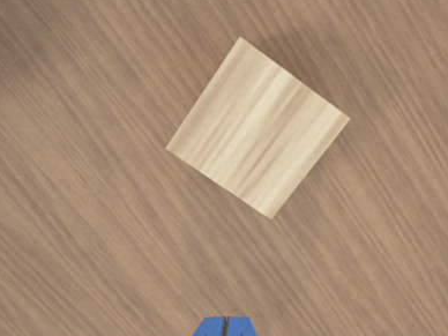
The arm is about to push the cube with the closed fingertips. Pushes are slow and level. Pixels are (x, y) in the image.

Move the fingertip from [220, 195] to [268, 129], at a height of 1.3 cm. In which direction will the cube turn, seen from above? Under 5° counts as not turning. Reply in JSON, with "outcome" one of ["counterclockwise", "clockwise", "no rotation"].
{"outcome": "counterclockwise"}
